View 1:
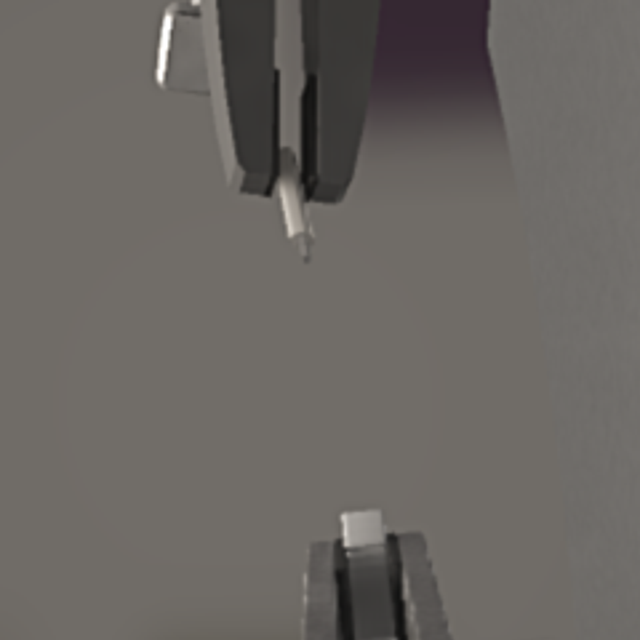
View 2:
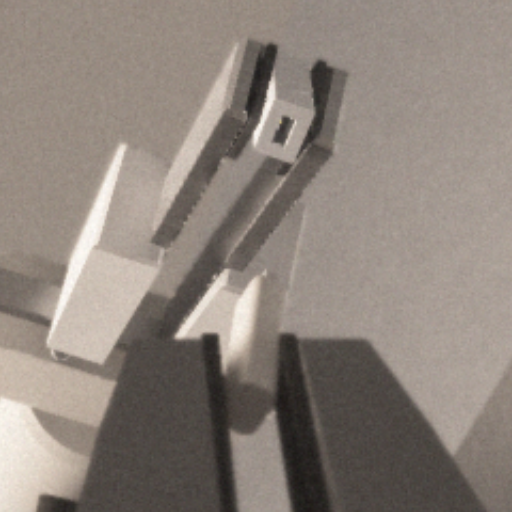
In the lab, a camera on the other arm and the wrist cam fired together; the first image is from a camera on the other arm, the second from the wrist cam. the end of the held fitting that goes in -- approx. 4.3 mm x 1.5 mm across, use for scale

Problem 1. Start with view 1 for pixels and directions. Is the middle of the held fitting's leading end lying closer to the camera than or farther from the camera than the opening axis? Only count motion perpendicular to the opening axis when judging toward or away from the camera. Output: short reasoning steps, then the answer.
View 1: tip at (306, 259), opening at (363, 518)
View 2: tip at (263, 280), opening at (283, 131)
Let g be the gap along the axis, d the offset away from view 1's camera, and s the offset to the right in view 1
s ≈ -5.8 mm
In view 1 it looks 55.2 mm out along the axis: 0.97 g - 0.26 d = 55.2
In view 2 it looks 18.2 mm out along the axis: 0.41 g - 0.83 d + 0.38 s = 18.2
Solving: g = 58.0 mm, d = 4.1 mm
Answer: farther
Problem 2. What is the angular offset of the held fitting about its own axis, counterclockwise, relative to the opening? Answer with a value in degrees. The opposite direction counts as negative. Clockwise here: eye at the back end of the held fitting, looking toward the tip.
-8
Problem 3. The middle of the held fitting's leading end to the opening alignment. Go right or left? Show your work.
Tip at (306, 259), opening at (363, 518)
Gap along the axis ≈ 58.2 mm
Pushed straight in, it lands at (332, 527)
Its miss has a component of 31.4 px left
Scale that way ≈ 5.41 px/mm
Offset = 31.4 / 5.41 = 5.8 mm
Answer: right
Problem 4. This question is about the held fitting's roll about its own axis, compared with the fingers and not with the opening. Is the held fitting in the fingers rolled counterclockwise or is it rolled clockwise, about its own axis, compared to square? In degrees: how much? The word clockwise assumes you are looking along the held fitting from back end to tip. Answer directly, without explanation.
clockwise, 26°
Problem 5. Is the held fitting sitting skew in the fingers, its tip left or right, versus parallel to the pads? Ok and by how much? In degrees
right, 9°
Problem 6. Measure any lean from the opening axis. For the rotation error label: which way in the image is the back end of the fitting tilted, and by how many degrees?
Left, 5°
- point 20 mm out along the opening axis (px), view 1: (352, 417)
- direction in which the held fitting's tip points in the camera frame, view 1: [0.14, 0.91, -0.39]
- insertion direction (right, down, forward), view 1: [0.06, 0.92, -0.39]
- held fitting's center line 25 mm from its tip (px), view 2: (248, 391)
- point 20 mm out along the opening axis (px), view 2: (287, 184)
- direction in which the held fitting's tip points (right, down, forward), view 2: [0.16, -0.51, 0.84]
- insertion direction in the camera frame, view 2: [0.08, -0.54, 0.84]
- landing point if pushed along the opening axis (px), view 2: (259, 100)
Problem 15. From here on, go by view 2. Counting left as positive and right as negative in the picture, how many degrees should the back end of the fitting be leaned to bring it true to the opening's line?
-4°
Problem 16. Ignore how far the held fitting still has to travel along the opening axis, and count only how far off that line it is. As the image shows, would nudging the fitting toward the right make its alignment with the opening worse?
No
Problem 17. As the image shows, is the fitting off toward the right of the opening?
No
